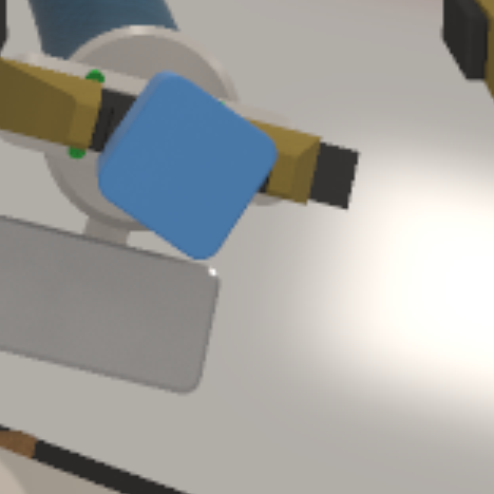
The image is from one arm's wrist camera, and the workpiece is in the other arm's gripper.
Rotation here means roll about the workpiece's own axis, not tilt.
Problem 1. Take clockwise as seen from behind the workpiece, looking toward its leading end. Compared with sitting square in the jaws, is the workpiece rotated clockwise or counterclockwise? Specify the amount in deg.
Counterclockwise, 21°
